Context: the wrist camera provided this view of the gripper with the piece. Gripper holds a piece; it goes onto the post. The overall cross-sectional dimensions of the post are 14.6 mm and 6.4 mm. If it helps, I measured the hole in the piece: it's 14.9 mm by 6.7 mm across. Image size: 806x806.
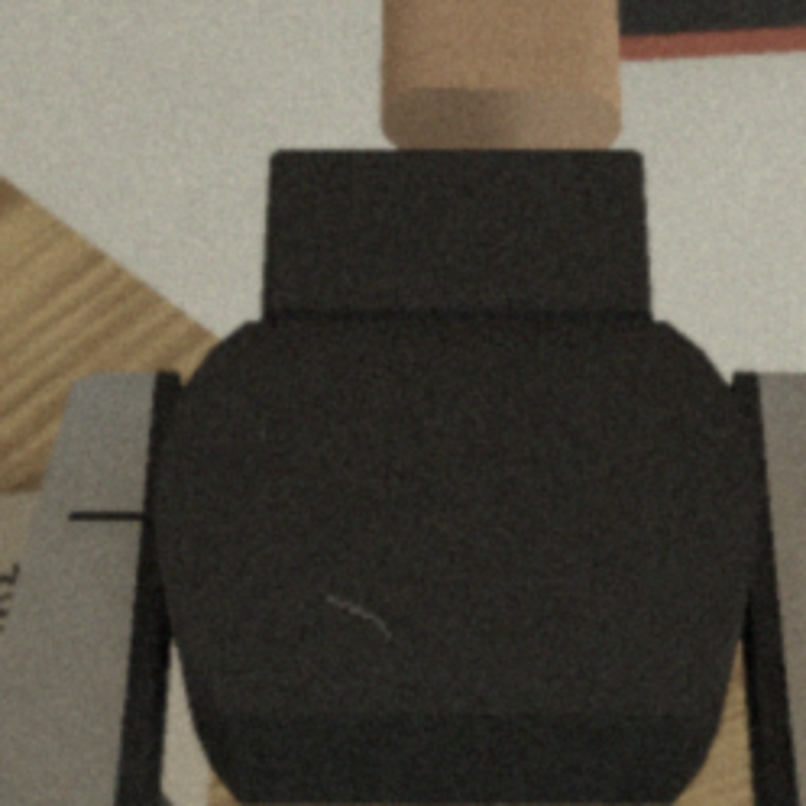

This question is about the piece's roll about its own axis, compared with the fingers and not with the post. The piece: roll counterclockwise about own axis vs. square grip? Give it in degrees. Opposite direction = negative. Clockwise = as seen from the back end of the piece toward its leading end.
0
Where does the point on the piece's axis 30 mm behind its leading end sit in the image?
(456, 682)
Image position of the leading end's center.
(456, 215)
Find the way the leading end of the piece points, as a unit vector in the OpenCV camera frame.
[0.00, -0.83, 0.56]
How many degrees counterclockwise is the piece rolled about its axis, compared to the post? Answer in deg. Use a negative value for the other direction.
2
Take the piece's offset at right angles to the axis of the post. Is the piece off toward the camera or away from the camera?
toward the camera
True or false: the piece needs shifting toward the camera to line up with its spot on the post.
False
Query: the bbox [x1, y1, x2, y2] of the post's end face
[381, 87, 621, 159]
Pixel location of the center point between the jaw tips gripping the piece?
(456, 394)
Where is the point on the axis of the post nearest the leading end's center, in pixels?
(502, 232)
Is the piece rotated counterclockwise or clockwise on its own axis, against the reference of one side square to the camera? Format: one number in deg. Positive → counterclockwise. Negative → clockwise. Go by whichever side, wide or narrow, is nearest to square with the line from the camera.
0
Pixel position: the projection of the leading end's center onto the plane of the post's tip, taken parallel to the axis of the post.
(456, 106)
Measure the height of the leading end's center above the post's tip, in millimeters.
8.2 mm
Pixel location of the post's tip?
(501, 124)
